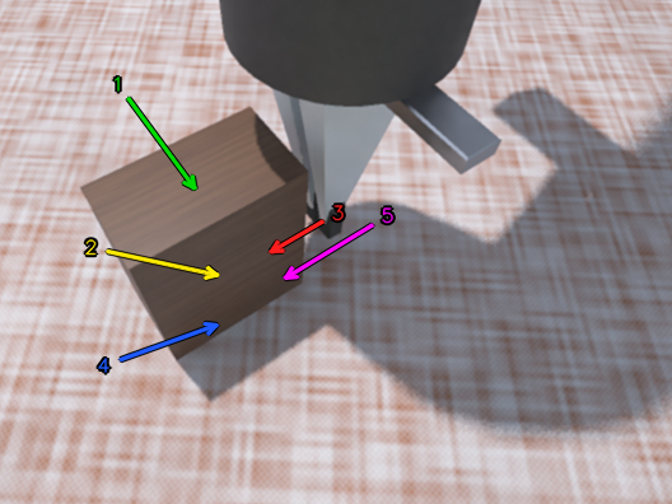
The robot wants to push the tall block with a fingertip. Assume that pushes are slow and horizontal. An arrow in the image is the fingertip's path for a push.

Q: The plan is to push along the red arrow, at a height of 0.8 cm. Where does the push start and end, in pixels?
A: From (322, 221) to (271, 251)

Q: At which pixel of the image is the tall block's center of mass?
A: (210, 243)

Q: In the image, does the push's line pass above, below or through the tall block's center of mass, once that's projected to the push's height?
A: Through it

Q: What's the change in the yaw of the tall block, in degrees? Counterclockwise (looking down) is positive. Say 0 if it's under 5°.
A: 0
